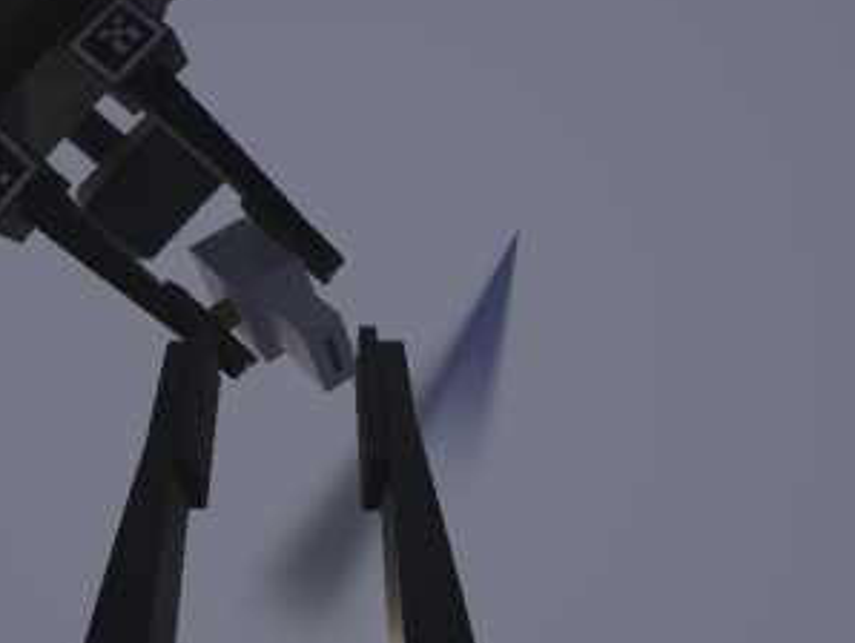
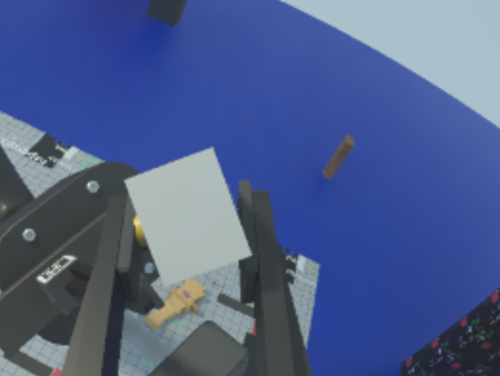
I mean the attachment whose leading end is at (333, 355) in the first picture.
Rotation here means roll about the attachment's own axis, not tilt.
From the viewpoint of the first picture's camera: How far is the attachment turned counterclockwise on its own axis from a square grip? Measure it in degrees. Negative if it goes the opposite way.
-20
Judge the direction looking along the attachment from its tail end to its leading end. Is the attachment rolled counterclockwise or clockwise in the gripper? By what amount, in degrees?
20° counterclockwise
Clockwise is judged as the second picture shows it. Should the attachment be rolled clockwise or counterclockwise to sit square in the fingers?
Clockwise
